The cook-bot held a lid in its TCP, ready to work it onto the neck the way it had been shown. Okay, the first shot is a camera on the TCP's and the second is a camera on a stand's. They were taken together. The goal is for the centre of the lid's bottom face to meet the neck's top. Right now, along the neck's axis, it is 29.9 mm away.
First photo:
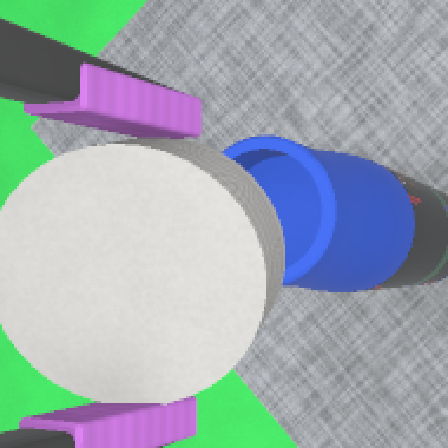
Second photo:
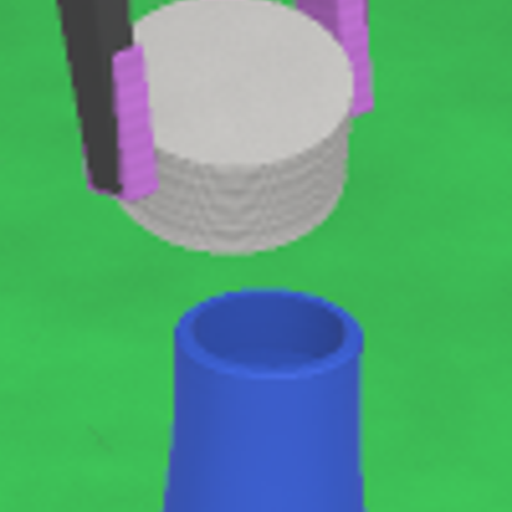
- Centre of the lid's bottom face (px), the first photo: x=168, y=253
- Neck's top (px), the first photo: x=262, y=211
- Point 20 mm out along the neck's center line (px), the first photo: x=210, y=203
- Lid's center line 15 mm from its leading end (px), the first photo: x=136, y=274
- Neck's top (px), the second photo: x=269, y=330
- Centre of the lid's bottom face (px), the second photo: x=225, y=167
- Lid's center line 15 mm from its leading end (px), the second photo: x=229, y=94
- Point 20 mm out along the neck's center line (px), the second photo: x=272, y=214
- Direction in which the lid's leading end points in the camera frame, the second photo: [-0.05, 0.58, 0.81]
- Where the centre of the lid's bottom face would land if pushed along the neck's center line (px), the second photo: x=222, y=344
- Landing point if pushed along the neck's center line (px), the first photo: x=254, y=255
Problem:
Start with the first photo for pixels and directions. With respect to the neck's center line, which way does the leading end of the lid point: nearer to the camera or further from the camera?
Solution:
Further
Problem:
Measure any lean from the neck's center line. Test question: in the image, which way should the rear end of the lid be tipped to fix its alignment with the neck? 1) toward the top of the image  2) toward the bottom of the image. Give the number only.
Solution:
1
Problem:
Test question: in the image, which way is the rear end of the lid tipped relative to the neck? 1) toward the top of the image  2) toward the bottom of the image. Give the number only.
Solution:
2
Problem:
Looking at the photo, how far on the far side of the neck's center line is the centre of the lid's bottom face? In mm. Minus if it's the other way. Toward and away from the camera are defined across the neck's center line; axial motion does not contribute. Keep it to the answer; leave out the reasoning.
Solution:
0.8
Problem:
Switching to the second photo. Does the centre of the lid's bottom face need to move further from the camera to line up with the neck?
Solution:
Yes
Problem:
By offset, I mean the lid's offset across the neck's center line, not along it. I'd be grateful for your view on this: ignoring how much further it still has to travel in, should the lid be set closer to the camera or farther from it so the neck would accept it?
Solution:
farther
